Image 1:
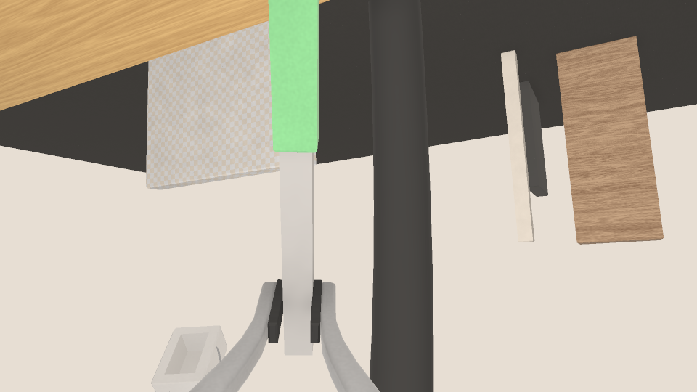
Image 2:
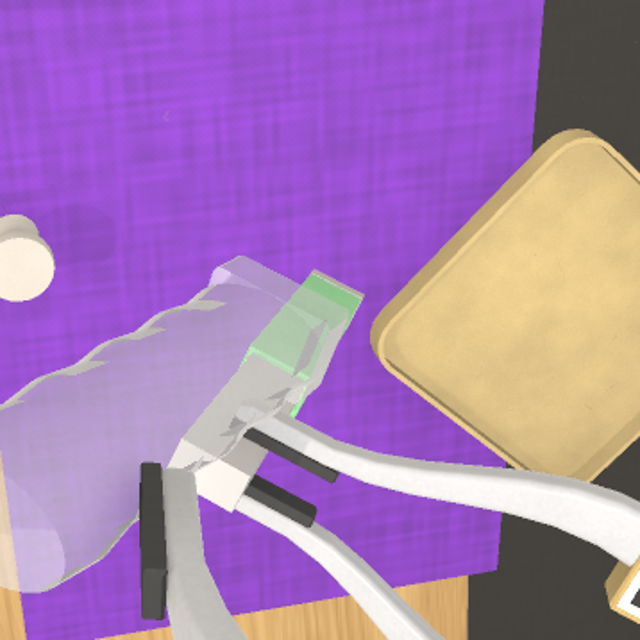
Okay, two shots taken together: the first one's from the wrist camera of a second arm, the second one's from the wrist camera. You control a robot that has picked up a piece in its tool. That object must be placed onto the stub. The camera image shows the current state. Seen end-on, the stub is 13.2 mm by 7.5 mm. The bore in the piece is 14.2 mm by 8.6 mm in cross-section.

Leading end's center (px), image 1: (187, 352)
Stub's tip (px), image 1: (300, 339)
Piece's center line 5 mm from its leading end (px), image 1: (192, 364)
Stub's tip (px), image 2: (206, 475)
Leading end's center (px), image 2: (279, 320)
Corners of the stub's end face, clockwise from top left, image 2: (181, 438), (250, 476), (231, 512), (163, 474)
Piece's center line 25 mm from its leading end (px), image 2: (209, 366)
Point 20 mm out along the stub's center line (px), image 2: (174, 521)
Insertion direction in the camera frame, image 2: [0.28, -0.17, 0.94]
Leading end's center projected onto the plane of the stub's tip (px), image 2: (284, 313)
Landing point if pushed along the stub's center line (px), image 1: (185, 338)
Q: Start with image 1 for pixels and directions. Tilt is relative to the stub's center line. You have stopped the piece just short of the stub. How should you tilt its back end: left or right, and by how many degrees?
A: Left, 9°
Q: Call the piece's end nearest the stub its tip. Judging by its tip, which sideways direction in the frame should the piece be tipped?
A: Right
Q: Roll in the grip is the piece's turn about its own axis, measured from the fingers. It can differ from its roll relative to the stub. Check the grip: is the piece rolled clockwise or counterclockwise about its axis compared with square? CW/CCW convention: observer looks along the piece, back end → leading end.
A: Clockwise
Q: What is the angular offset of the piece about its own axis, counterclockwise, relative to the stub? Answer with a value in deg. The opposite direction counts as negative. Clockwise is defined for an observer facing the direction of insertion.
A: 3
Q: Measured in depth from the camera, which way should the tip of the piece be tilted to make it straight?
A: Away from the camera
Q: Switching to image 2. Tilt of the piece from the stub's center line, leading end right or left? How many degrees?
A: 12° right
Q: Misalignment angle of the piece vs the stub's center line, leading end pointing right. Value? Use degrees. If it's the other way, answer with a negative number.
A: 12
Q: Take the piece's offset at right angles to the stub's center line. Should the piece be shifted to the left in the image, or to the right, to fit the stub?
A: It should be shifted to the left.
